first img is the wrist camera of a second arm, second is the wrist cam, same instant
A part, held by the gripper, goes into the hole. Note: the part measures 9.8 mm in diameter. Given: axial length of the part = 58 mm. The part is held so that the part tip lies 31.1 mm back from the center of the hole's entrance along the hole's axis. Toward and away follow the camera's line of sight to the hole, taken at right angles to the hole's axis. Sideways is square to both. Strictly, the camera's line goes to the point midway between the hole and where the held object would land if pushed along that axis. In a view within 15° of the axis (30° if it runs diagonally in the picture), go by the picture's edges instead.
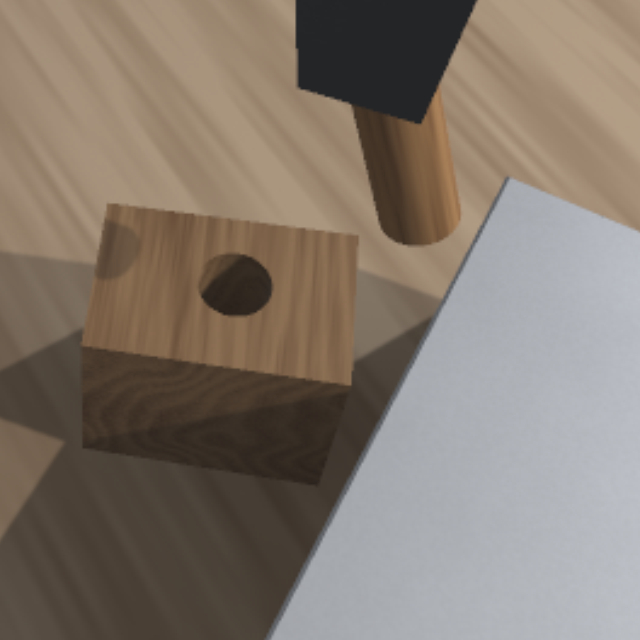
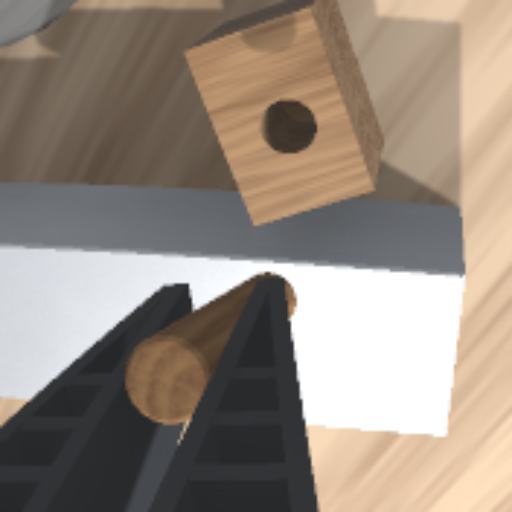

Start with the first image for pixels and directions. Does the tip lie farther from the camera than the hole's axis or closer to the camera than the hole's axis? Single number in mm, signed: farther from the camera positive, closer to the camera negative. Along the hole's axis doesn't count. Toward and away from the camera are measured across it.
-3.3

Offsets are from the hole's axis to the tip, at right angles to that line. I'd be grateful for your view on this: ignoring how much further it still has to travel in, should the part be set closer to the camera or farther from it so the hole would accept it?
farther

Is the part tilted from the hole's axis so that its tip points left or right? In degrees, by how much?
19° right

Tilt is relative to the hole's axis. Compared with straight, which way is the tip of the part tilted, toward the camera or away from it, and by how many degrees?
Toward the camera, 3°

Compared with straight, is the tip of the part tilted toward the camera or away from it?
The tip is tilted 3° toward the camera.

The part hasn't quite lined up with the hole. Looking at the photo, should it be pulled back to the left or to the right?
It should be pulled back to the left.

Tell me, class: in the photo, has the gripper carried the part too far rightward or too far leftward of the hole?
It has carried it too far rightward.

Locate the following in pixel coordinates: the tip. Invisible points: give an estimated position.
(420, 218)

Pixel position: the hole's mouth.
(234, 284)

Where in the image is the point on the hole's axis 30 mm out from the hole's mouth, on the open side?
(254, 162)

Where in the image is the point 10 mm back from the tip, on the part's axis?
(409, 163)

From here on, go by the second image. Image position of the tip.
(268, 300)

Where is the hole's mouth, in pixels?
(288, 126)

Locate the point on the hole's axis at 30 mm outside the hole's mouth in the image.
(259, 178)

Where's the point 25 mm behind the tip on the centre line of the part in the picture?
(235, 326)

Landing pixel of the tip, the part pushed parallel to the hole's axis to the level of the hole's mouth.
(294, 230)

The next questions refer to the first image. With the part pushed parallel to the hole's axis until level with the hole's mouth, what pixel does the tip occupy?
(377, 341)

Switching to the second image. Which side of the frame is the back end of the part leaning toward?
Left

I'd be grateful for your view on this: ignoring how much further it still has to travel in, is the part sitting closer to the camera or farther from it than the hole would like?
farther

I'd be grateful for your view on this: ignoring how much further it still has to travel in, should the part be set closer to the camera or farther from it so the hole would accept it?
closer

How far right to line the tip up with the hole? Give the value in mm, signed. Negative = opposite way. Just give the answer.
-9.7
